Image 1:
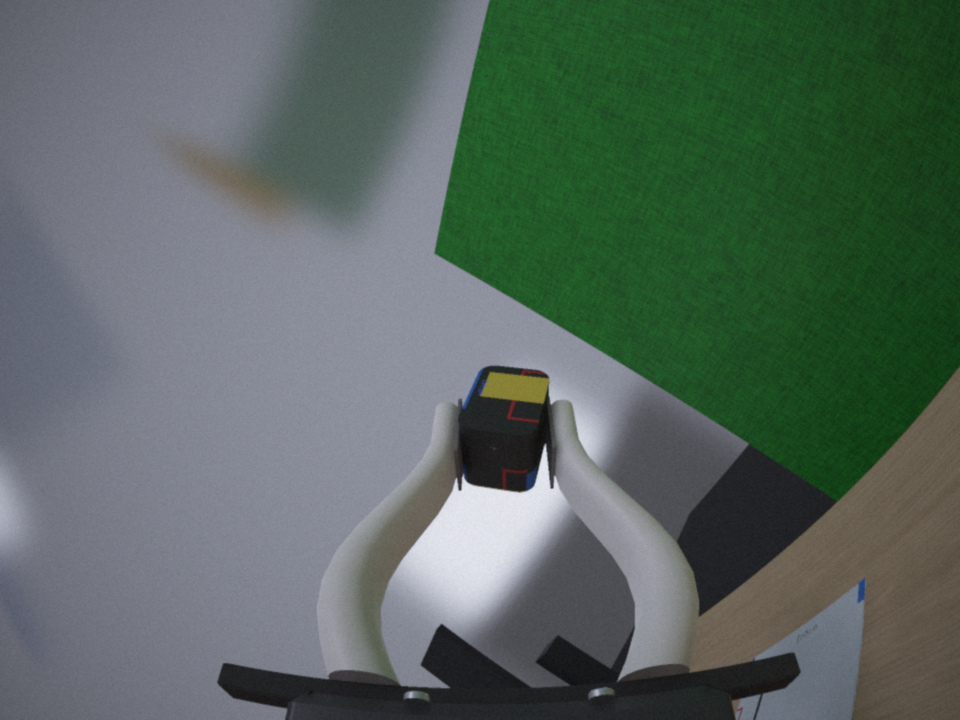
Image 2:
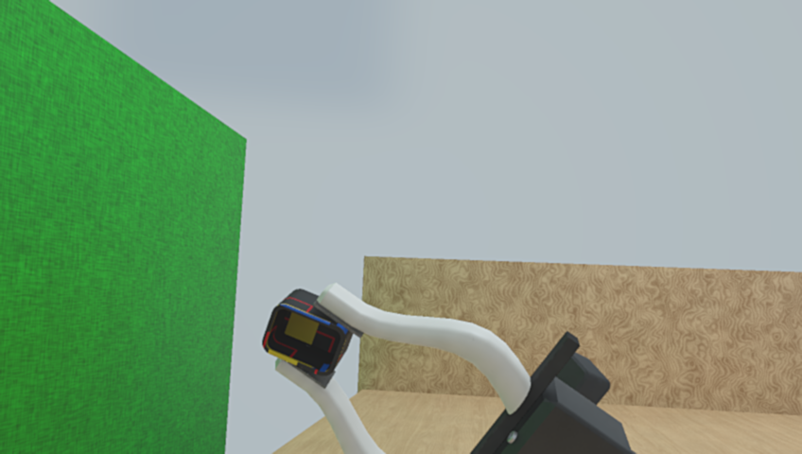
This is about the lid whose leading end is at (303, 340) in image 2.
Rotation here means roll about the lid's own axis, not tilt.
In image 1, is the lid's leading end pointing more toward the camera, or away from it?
Away
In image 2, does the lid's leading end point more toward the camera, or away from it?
Toward
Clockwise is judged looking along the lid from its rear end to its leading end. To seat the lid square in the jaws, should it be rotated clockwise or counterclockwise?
Counterclockwise
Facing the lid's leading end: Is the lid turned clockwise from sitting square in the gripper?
No
